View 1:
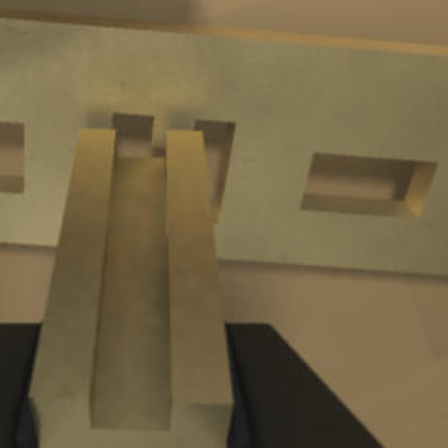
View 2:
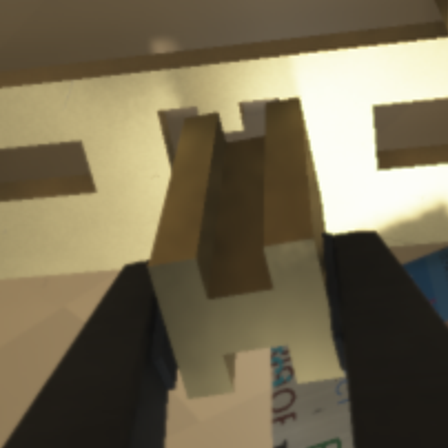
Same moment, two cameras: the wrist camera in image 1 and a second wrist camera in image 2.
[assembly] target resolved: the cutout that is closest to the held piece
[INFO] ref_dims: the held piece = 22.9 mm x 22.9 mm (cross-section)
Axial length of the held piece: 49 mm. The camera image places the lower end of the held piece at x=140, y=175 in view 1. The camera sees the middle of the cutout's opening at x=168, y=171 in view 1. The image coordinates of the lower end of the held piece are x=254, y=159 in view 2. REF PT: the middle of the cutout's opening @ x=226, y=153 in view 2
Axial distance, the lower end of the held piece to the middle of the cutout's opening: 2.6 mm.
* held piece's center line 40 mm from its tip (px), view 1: x=133, y=375
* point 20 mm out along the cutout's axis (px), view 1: x=174, y=233
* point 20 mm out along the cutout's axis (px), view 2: x=223, y=222
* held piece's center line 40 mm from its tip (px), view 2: x=249, y=282
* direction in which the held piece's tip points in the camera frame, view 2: [0.06, -0.32, 0.94]
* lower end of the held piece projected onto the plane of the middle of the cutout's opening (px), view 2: x=254, y=151
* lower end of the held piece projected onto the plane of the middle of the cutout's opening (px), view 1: x=140, y=168
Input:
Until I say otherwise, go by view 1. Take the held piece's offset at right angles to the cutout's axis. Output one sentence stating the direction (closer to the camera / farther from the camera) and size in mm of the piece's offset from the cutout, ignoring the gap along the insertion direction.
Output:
The piece is 0.9 mm closer to the camera.
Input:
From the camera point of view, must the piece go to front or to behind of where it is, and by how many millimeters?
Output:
To behind, 0.9 mm
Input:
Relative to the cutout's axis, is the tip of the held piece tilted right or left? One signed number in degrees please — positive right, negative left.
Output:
2
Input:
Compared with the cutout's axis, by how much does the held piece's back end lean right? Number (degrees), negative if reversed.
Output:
-2
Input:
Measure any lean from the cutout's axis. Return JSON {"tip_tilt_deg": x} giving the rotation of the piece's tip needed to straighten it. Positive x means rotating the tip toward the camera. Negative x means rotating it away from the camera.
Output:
{"tip_tilt_deg": -11}
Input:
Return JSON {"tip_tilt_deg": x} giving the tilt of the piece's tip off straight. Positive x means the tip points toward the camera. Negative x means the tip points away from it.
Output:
{"tip_tilt_deg": 11}
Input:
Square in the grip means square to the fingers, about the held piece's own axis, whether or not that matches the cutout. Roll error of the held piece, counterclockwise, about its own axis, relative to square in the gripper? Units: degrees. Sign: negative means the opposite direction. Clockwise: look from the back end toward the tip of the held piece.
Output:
0
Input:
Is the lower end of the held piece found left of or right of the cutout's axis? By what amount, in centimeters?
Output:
left, 0.55 cm
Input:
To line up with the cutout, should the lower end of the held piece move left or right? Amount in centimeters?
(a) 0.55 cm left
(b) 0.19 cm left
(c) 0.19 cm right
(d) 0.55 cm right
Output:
d
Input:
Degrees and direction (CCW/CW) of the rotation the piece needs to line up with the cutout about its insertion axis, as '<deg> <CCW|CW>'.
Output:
5 CW
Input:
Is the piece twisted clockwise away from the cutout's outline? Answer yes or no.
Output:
No
